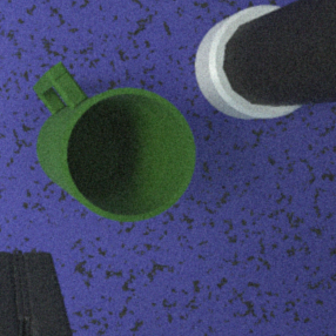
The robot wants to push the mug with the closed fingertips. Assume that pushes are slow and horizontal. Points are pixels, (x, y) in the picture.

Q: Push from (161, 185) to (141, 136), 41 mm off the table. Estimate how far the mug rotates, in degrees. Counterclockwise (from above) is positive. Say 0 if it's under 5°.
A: 27
